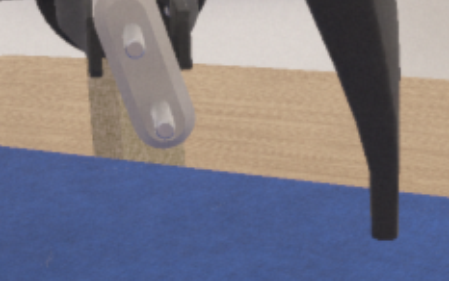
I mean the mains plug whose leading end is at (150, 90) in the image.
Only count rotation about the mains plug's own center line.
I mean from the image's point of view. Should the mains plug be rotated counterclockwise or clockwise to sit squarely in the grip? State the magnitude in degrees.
16° clockwise
